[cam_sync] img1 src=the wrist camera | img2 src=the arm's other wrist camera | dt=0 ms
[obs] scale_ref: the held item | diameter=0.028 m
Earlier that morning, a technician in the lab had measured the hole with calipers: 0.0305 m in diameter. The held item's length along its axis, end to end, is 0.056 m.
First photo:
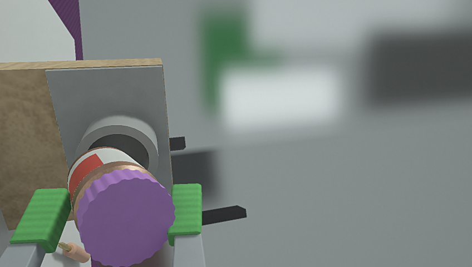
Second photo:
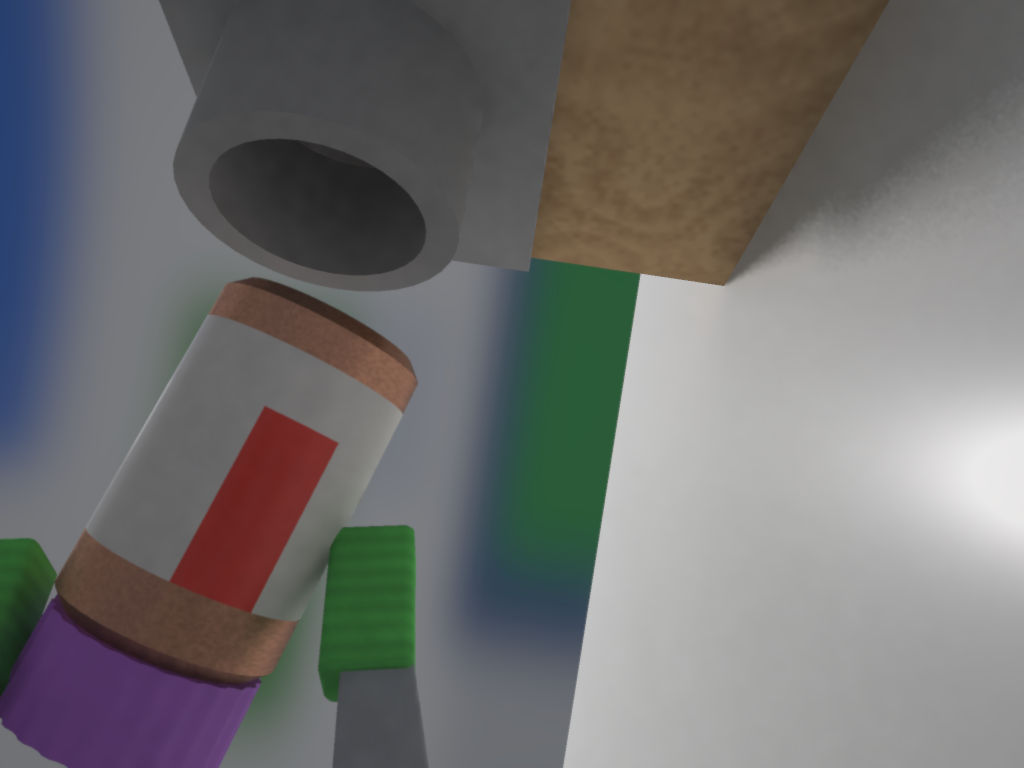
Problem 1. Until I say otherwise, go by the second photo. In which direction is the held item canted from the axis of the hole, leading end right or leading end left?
Right

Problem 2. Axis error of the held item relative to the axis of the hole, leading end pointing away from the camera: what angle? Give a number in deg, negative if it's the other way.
-17
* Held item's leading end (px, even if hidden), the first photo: [102, 176]
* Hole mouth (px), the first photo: [118, 161]
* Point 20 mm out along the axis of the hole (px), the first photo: [114, 181]
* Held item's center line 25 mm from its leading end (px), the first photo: [112, 191]
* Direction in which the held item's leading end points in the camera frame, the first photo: [-0.54, -0.11, 0.84]
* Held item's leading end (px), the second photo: [330, 324]
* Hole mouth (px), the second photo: [319, 215]
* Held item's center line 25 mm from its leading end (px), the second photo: [239, 494]
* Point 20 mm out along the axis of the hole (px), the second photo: [284, 338]
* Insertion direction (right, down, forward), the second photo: [0.13, -0.90, 0.42]
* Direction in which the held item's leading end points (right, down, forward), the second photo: [0.42, -0.88, 0.21]
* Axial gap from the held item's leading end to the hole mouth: 16.3 mm
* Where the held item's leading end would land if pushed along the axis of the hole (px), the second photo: [356, 226]
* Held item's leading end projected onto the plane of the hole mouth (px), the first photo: [107, 160]
